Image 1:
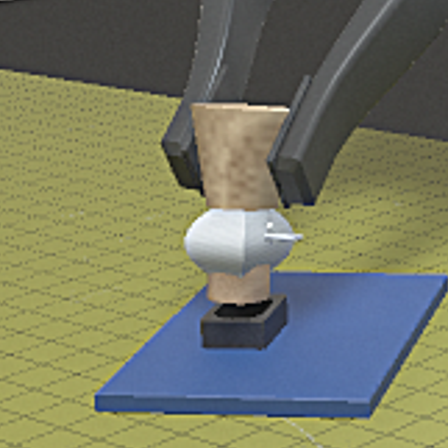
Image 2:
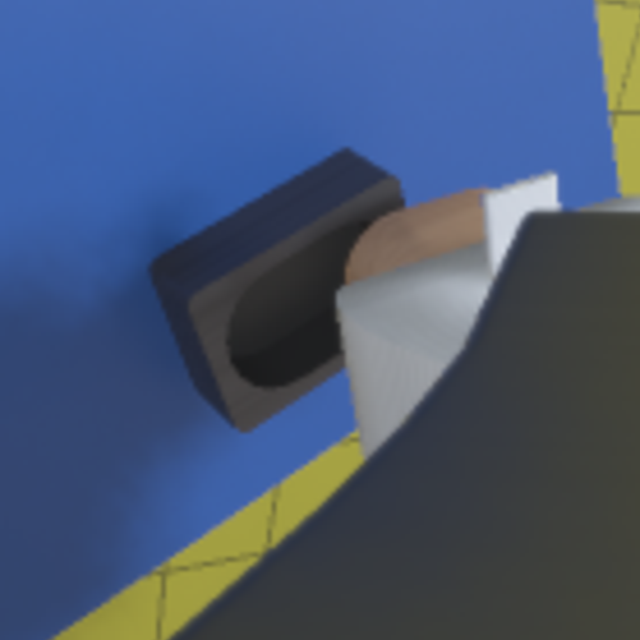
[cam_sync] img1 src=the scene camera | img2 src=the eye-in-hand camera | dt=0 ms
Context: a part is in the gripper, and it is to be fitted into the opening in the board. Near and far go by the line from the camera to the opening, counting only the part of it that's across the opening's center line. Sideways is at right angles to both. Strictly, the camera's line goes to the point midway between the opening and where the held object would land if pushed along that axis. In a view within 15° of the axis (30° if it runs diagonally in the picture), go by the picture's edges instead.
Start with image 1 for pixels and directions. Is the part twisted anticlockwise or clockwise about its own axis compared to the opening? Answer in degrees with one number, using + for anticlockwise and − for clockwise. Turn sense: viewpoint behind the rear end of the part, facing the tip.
-9

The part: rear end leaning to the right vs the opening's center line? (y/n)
yes

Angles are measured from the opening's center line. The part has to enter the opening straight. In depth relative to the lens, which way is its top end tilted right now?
Away from the lens

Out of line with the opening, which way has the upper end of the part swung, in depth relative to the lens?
Away from the lens

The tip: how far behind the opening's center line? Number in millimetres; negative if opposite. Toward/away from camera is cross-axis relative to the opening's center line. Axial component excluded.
-10
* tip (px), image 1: [238, 299]
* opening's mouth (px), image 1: [244, 307]
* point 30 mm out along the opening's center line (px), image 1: [235, 189]
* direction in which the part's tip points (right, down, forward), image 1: [-0.07, 0.99, 0.12]
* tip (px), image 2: [437, 257]
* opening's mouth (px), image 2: [317, 305]
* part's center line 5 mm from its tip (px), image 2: [464, 282]
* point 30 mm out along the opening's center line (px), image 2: [552, 474]
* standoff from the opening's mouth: 5 mm
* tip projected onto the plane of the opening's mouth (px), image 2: [401, 233]
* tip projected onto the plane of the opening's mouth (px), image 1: [239, 320]

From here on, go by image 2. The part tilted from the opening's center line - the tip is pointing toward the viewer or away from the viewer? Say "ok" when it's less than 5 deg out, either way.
away
